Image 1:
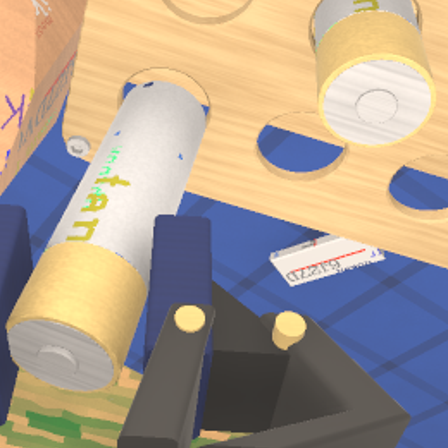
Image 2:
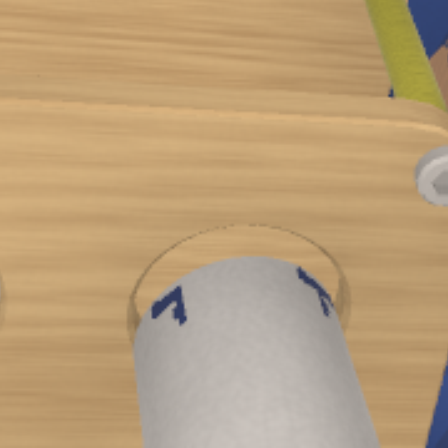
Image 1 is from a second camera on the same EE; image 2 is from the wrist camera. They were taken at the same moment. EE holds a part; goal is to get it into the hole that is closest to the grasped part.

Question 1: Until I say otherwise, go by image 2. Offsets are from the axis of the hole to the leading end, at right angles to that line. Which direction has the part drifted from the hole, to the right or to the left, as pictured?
It has drifted to the left.
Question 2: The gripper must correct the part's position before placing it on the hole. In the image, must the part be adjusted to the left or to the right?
To the right
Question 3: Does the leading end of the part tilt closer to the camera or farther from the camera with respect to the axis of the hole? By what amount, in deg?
0.3 degrees farther
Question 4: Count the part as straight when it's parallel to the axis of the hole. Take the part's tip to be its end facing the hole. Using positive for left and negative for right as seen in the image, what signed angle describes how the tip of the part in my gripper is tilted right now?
5.8°
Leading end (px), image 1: (164, 116)
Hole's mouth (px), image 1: (163, 108)
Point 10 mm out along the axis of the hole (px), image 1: (157, 132)
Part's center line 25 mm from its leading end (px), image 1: (135, 182)
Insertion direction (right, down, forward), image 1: [0.15, -0.63, 0.76]
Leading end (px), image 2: (235, 336)
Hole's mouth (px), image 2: (240, 314)
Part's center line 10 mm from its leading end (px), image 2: (253, 414)
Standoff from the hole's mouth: 3 mm
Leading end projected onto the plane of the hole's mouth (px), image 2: (233, 313)
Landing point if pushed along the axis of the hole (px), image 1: (166, 109)
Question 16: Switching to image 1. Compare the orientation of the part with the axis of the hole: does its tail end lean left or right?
Left
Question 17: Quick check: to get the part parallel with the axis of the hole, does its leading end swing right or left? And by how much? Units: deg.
5.7 degrees left
